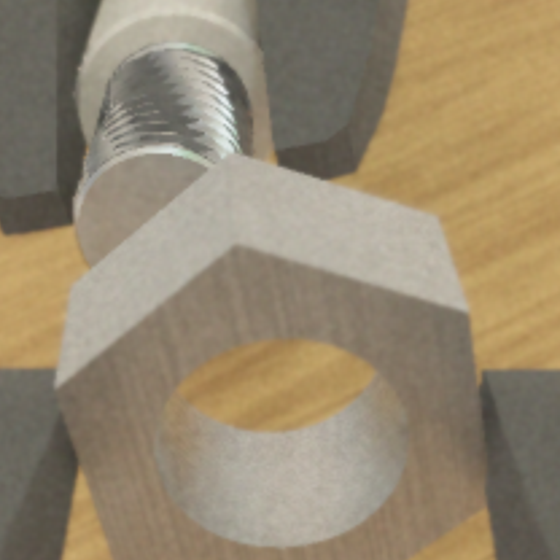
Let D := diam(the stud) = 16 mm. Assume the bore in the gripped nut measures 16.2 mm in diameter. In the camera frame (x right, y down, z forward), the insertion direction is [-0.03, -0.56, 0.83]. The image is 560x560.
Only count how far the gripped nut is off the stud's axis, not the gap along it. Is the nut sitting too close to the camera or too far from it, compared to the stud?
Too close
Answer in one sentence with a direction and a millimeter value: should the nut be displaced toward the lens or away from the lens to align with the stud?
It should be displaced 3.0 mm away from the lens.
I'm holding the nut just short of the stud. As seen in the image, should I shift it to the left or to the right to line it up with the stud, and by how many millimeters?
To the left, 9.2 mm
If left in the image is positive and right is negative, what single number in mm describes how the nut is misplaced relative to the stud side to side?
-9.2 mm
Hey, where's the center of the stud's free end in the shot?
(161, 232)
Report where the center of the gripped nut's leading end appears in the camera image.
(273, 340)
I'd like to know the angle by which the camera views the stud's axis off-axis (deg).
26
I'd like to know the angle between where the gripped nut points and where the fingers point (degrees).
4
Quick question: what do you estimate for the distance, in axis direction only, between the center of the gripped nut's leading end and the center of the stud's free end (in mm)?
22.8
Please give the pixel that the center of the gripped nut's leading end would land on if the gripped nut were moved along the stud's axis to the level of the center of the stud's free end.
(270, 207)
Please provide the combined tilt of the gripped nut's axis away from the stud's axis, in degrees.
2
